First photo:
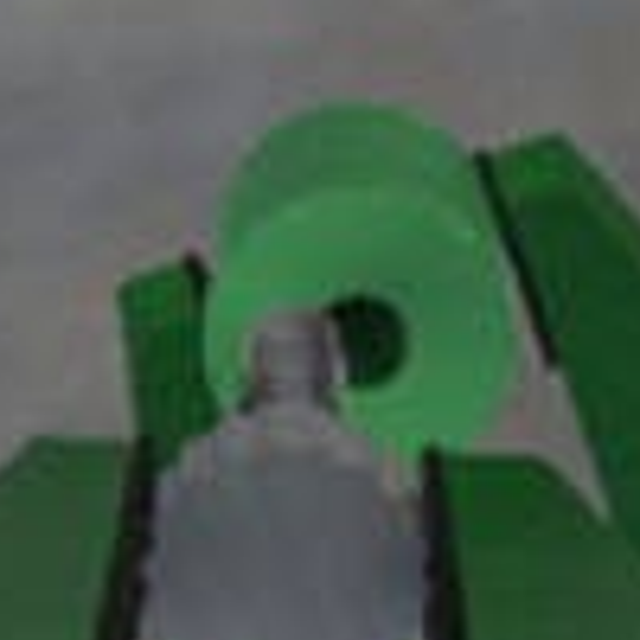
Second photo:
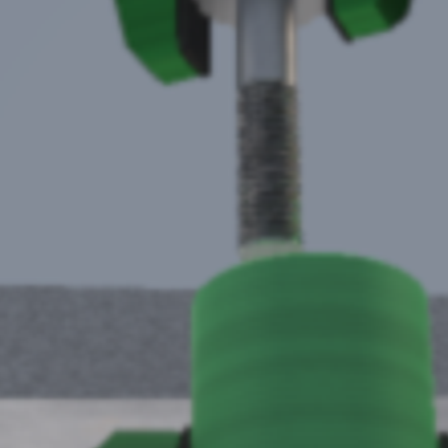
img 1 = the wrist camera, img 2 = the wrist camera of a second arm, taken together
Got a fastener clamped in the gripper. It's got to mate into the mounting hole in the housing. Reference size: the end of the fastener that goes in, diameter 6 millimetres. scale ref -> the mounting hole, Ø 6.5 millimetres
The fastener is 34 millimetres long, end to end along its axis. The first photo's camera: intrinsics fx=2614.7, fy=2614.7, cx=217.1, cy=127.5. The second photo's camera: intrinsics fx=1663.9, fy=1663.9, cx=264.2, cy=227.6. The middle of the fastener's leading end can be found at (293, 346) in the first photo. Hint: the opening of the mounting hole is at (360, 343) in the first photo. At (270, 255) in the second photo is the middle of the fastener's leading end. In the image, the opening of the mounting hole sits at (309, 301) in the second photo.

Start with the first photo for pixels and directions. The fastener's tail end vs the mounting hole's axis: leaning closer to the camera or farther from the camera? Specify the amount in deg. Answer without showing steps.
0°
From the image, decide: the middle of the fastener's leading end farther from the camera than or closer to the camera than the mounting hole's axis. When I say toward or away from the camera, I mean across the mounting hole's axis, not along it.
closer
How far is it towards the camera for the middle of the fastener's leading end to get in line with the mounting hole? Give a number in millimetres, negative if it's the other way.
-2
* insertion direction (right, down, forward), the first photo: [0.04, -0.26, 0.97]
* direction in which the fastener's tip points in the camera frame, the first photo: [0.04, -0.26, 0.97]
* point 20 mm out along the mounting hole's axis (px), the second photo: (303, 102)
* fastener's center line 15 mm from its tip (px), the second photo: (267, 111)
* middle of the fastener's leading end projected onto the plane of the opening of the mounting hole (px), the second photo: (271, 317)
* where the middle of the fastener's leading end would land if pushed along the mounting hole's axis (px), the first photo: (294, 314)
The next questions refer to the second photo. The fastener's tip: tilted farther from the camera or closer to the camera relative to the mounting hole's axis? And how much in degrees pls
0°
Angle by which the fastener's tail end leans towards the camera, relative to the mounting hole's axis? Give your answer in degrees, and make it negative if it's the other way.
0
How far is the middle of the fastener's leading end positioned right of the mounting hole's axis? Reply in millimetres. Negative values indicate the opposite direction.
-3
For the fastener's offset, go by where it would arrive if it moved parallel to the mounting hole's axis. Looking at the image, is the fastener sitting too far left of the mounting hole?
Yes
